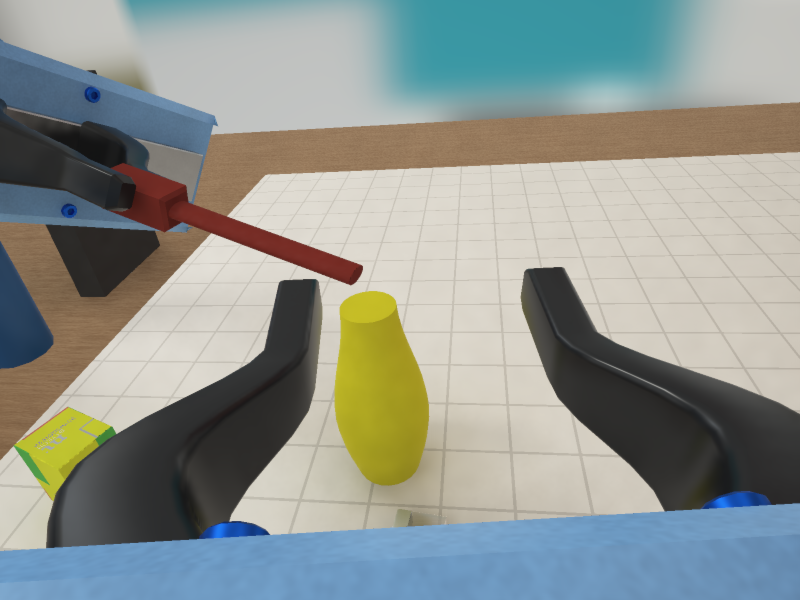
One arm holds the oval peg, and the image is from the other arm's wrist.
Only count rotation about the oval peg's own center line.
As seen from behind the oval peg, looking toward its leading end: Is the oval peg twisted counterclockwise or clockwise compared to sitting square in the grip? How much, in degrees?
clockwise, 28 degrees
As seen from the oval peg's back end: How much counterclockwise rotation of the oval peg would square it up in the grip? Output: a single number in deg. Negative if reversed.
28
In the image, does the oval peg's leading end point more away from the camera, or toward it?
toward
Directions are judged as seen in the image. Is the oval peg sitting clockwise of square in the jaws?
no
